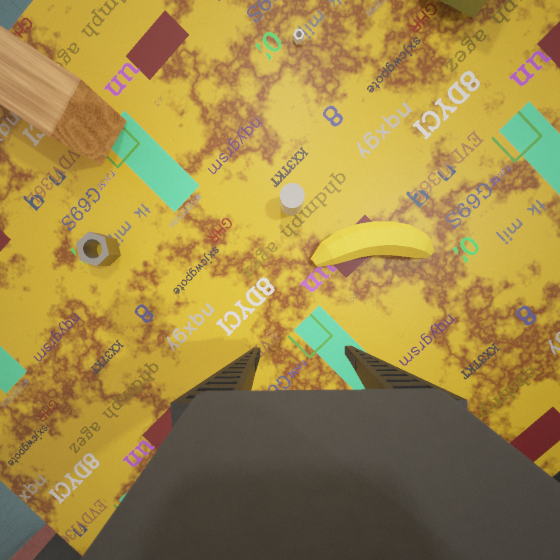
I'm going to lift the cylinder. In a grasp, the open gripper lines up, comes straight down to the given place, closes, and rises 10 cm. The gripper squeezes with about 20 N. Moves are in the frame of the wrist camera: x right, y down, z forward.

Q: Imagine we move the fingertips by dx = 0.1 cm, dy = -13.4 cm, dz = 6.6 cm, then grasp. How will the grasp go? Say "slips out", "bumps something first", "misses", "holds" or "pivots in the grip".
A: holds
